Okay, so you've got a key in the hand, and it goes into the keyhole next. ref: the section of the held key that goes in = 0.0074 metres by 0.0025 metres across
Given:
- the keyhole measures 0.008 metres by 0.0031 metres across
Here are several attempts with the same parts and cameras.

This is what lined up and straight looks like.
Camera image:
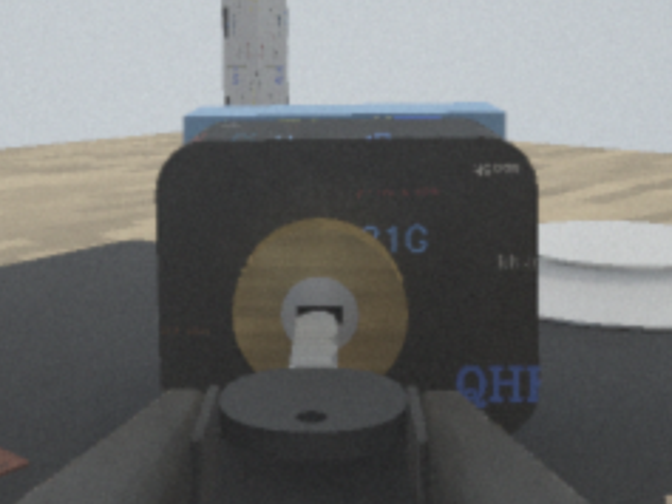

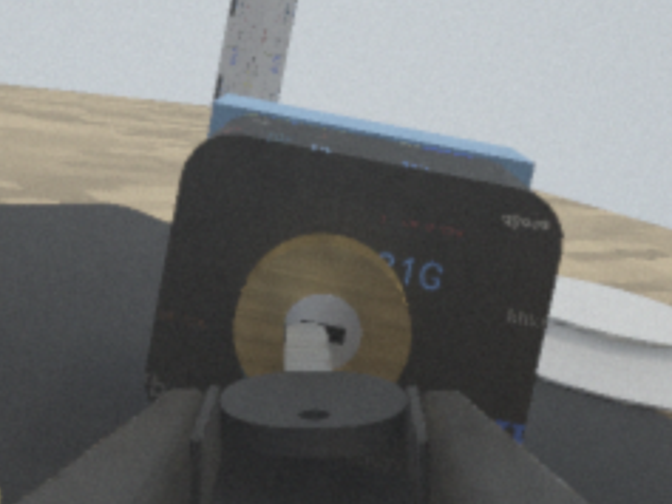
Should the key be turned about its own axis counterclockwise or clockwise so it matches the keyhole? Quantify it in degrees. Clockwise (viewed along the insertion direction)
Clockwise, 11.7°
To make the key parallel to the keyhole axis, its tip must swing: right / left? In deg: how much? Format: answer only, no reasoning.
Right, 2.5°
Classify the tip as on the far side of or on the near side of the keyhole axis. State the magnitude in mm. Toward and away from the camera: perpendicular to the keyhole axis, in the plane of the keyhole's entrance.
Near side, 0.3 mm
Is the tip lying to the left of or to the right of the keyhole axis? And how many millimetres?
Left, 2.5 mm
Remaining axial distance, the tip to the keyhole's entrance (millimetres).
0.3 mm

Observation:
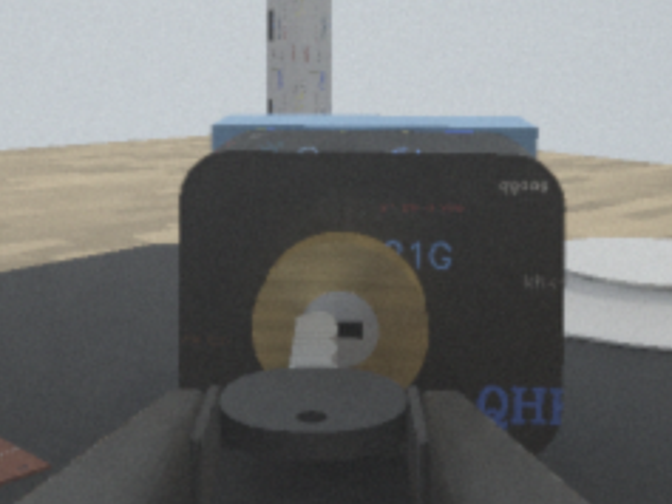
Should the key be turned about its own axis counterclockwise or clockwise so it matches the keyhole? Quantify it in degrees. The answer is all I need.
Clockwise, 1.2°
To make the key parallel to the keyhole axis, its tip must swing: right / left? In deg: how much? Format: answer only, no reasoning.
Right, 2.5°
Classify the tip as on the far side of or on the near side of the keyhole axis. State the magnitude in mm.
Near side, 1.5 mm
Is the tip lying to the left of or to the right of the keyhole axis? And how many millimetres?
Left, 3.7 mm
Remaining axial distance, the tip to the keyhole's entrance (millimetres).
1.5 mm

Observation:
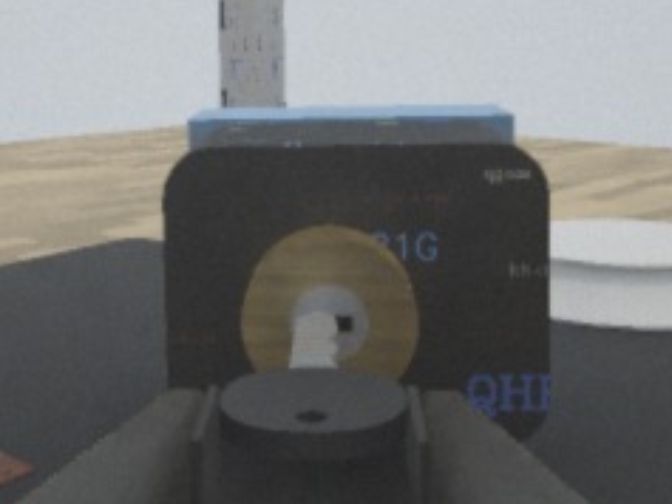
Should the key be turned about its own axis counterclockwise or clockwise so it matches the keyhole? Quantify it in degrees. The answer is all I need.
0.0°
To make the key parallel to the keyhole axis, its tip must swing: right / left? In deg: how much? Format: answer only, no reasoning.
Left, 0.3°
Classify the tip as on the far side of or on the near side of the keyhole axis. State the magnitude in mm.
Near side, 1.0 mm
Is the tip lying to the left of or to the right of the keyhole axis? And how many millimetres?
Left, 1.7 mm
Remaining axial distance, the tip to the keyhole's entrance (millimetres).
0.8 mm

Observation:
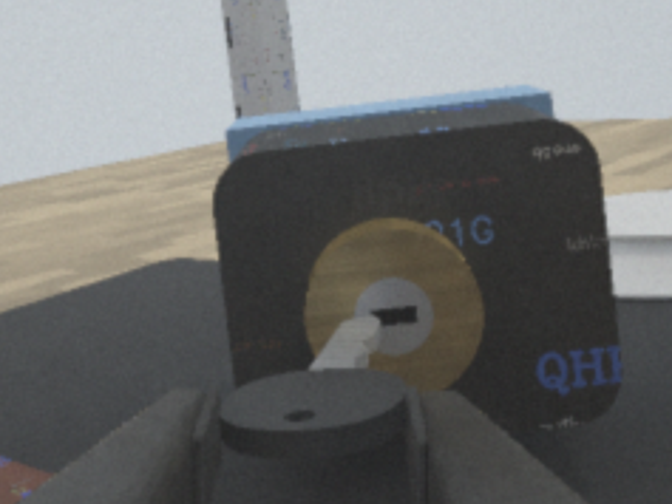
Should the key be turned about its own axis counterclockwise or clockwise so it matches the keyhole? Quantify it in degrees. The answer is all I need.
0.0°
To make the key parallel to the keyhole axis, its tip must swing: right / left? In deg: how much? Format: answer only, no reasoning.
Left, 10.8°
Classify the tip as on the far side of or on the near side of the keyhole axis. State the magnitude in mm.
Far side, 0.2 mm
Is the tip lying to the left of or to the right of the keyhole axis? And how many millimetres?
Left, 4.5 mm
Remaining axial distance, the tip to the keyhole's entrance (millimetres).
1.6 mm

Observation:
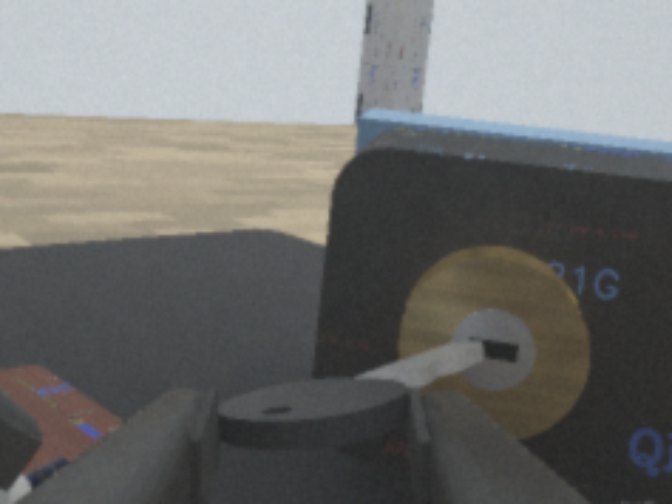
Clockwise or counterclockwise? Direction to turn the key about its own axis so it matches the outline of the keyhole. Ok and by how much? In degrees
Clockwise, 15.8°
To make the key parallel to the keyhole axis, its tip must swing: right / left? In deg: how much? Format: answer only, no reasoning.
Left, 28.9°
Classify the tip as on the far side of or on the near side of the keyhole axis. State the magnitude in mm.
Near side, 0.7 mm
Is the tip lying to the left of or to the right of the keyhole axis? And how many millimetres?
Left, 2.5 mm
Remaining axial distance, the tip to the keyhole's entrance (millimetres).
1.7 mm

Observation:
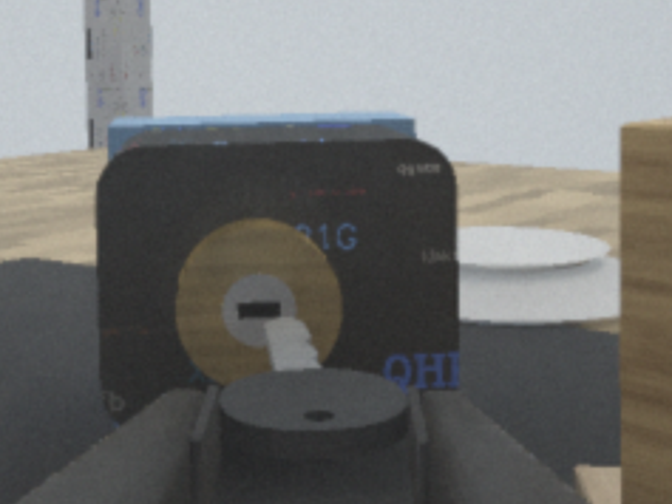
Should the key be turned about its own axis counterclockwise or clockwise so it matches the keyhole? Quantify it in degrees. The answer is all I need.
0.0°
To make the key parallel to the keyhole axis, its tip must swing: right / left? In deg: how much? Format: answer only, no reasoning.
0.0°
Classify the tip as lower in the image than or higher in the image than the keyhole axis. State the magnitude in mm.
Higher, 0.3 mm
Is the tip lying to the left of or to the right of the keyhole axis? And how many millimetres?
Right, 3.7 mm
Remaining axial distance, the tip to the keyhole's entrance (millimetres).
Can't tell exactly when looking along the axis: roughly 0 to 16 mm. A side view would help.

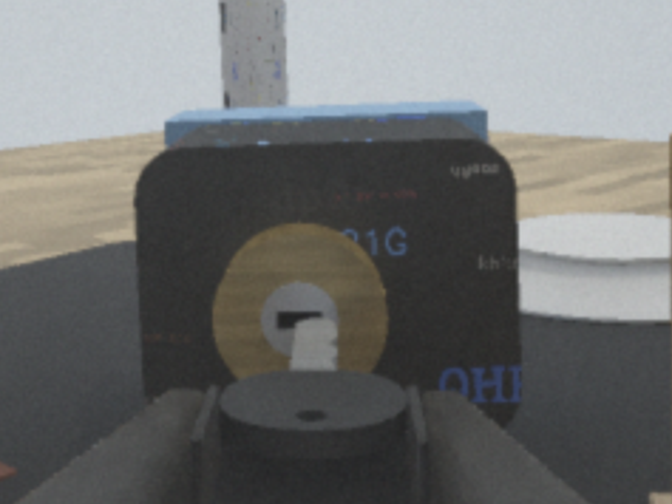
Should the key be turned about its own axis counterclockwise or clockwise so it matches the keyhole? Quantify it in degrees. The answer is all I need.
Counterclockwise, 1.0°
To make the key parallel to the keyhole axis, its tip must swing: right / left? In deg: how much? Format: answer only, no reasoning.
Left, 0.2°
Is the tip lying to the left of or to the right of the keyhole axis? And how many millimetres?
Right, 3.5 mm
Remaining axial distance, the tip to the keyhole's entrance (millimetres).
2.3 mm
